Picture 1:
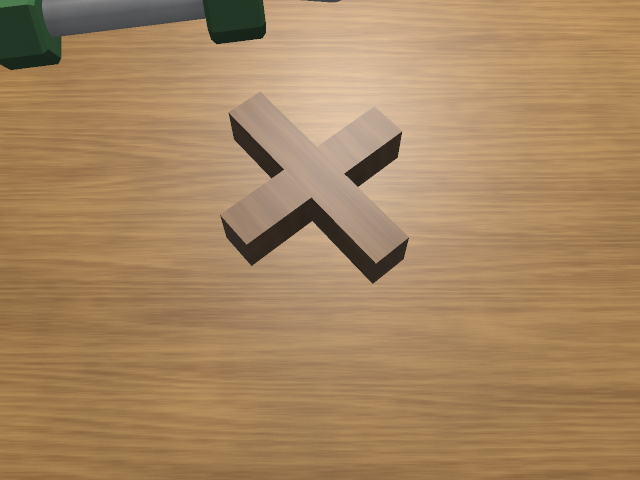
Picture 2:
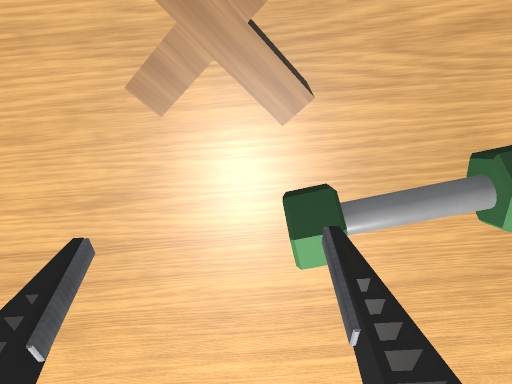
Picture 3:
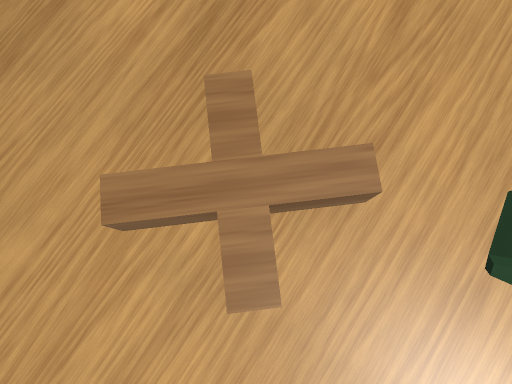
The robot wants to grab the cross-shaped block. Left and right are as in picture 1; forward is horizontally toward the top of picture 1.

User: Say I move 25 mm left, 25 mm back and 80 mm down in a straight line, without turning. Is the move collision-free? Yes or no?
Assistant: Yes
